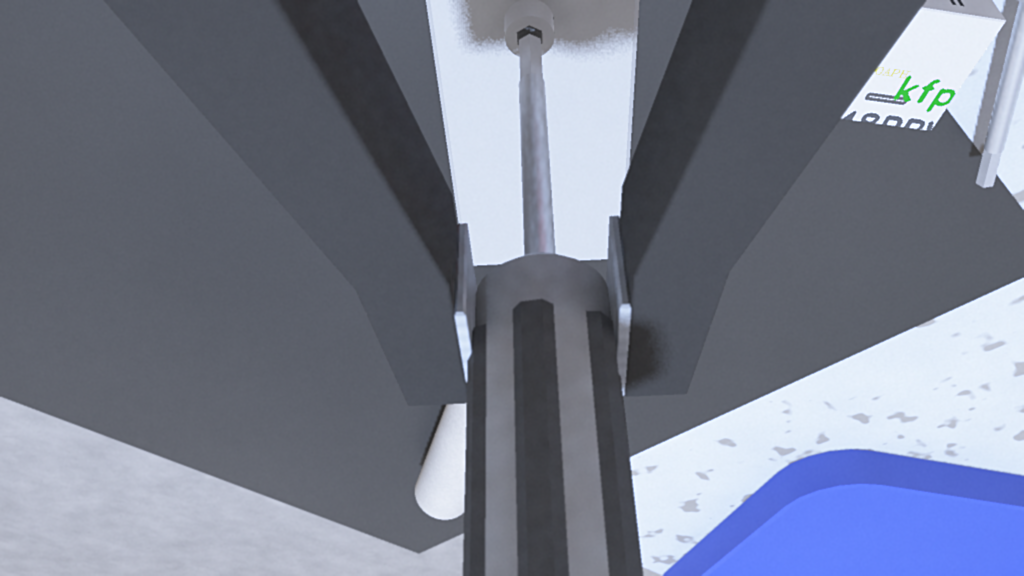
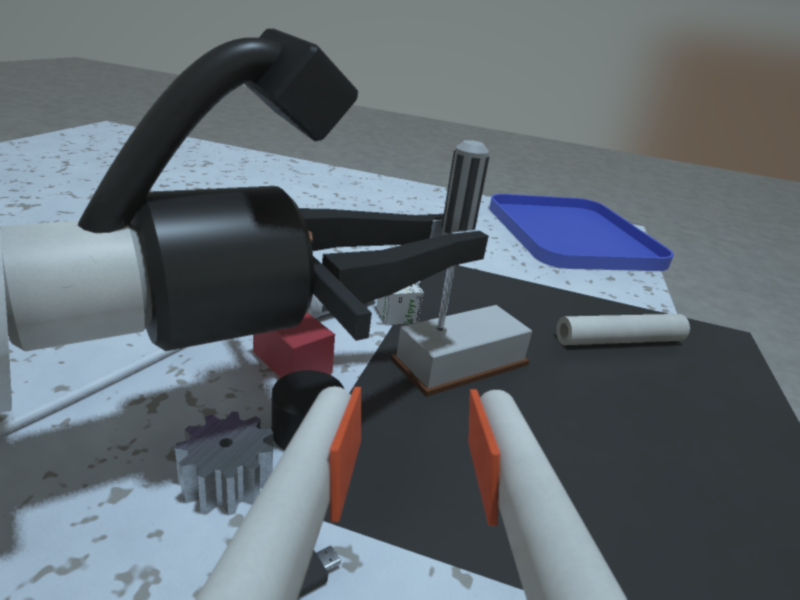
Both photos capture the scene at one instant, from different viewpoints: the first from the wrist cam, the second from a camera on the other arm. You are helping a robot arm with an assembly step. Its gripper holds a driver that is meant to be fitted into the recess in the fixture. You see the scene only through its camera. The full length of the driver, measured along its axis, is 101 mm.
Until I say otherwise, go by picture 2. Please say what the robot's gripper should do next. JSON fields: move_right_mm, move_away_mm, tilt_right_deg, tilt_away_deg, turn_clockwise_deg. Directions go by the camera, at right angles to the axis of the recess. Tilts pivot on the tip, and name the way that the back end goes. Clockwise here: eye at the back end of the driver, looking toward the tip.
{"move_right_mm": 0.0, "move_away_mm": 0.0, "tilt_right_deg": 0, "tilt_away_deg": 0, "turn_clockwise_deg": 0}
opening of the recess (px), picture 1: (529, 37)
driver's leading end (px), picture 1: (529, 43)
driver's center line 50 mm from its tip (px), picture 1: (541, 296)
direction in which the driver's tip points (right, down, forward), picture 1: [-0.01, -0.76, 0.64]
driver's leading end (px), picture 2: (440, 326)
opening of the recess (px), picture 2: (440, 329)
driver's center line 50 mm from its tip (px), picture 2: (455, 243)
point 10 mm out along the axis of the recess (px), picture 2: (442, 313)
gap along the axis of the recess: 2 mm
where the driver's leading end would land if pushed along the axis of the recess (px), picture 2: (440, 329)
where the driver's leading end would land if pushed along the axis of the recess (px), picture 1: (529, 37)
